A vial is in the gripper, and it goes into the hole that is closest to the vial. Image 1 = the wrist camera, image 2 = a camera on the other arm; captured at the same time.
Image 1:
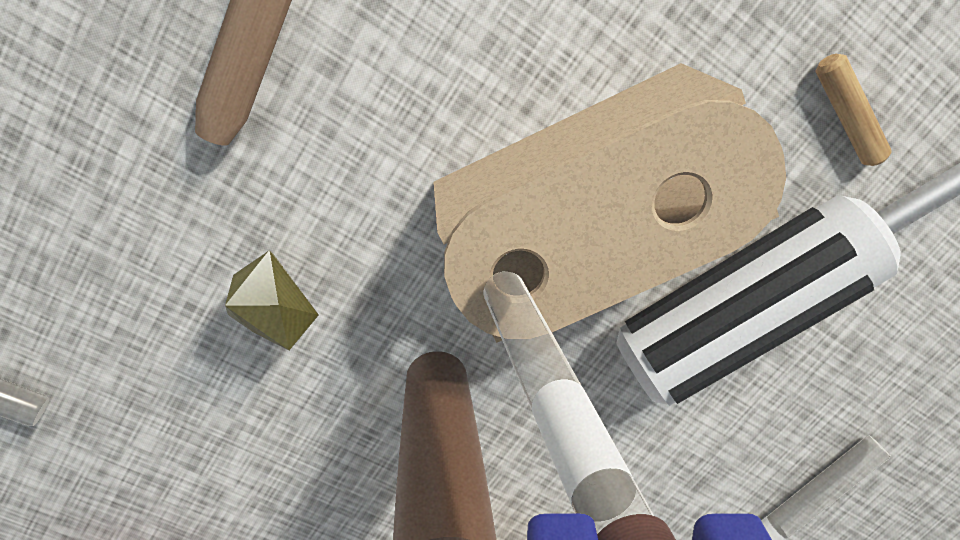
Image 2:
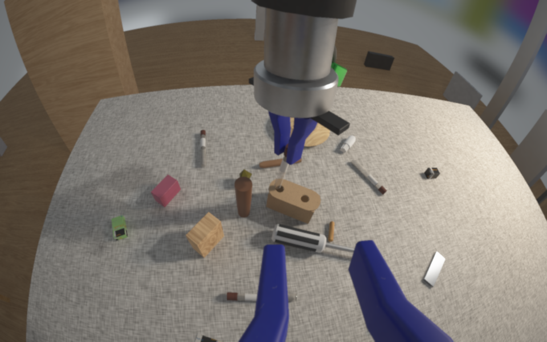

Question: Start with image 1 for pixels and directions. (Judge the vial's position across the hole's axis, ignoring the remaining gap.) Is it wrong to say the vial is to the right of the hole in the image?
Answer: Yes

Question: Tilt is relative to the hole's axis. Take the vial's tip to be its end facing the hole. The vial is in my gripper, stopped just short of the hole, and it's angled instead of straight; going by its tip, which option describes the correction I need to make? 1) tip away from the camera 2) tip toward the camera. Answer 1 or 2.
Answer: 1

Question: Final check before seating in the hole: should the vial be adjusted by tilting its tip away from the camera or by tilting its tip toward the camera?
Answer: It should be adjusted by tilting its tip 1.8° away from the camera.

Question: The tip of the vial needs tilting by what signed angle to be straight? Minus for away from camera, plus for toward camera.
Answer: -1.8°

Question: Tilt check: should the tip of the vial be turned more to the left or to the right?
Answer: right

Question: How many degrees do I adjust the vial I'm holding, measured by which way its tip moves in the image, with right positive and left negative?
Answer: 5.5°
